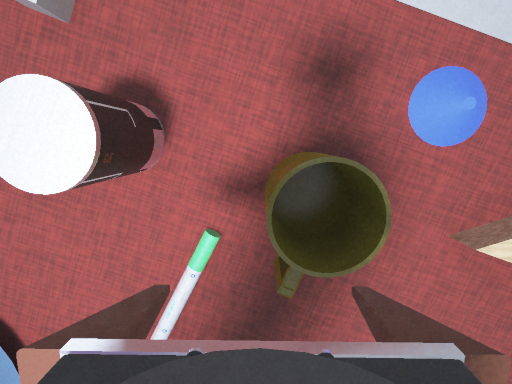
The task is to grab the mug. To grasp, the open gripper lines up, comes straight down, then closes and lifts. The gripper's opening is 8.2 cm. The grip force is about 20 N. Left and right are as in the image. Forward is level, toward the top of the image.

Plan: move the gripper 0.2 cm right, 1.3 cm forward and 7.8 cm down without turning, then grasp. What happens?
It's held firmly, and lifts cleanly.

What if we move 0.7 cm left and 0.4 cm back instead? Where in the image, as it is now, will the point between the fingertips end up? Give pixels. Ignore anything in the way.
(243, 297)
